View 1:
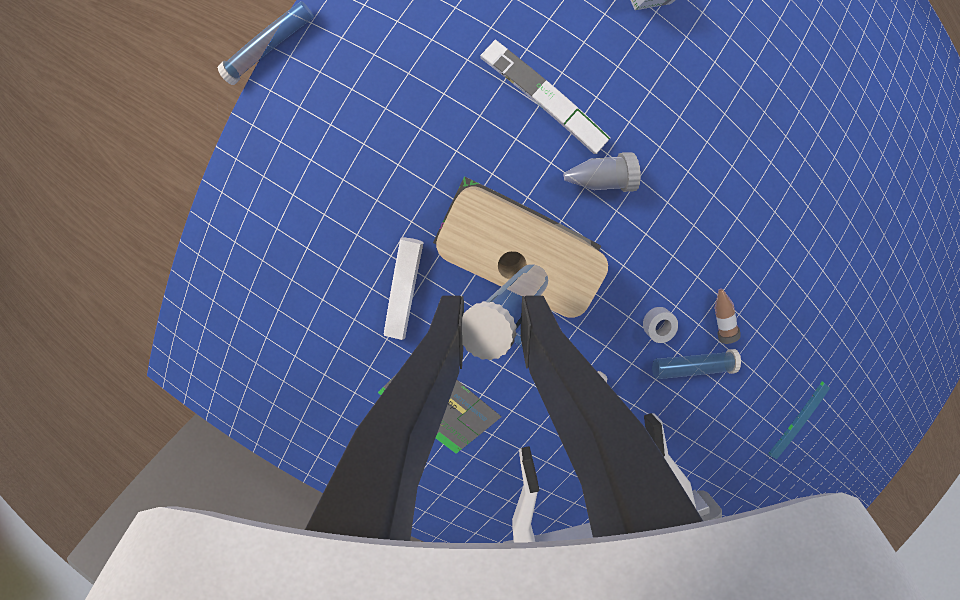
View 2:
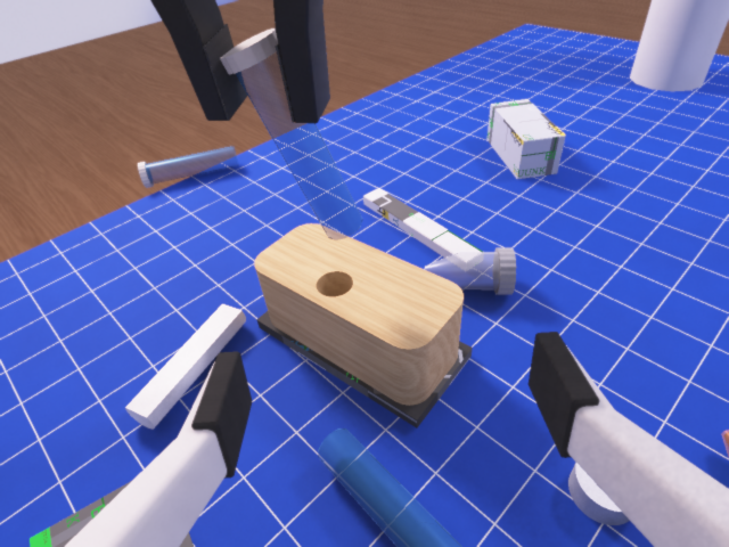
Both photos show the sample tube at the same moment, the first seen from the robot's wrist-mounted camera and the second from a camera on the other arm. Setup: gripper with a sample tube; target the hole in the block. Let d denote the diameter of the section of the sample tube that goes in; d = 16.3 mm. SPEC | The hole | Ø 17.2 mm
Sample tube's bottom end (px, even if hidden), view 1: (533, 279)
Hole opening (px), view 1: (512, 265)
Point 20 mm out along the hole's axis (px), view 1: (515, 274)
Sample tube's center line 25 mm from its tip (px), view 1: (521, 292)
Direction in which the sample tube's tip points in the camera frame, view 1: [0.34, -0.29, 0.90]
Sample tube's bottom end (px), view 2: (345, 228)
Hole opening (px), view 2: (334, 283)
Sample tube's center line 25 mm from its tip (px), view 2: (318, 177)
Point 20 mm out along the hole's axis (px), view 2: (329, 250)
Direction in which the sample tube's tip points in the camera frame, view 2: [0.39, 0.73, 0.56]
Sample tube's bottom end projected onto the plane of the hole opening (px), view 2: (352, 285)
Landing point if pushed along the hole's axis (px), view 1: (526, 265)
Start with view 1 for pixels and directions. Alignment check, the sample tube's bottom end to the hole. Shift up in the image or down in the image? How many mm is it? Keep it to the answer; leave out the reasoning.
Down, 0.3 mm
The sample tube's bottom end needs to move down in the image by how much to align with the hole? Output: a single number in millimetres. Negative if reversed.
0.3
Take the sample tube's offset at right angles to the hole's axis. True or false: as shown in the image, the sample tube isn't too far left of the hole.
True
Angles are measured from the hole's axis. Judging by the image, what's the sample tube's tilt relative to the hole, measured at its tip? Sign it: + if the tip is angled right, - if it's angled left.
20°
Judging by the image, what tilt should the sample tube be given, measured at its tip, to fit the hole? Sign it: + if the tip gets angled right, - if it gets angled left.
-20°
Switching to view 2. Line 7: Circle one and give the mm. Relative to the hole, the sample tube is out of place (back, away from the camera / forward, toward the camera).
Forward, toward the camera, 2.5 mm
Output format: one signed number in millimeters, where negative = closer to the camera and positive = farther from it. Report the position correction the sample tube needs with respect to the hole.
2.5
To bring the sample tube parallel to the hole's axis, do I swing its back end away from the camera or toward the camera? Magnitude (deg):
Toward, 7 degrees
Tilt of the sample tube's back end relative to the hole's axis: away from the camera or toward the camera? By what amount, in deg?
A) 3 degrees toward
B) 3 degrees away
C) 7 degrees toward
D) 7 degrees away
D
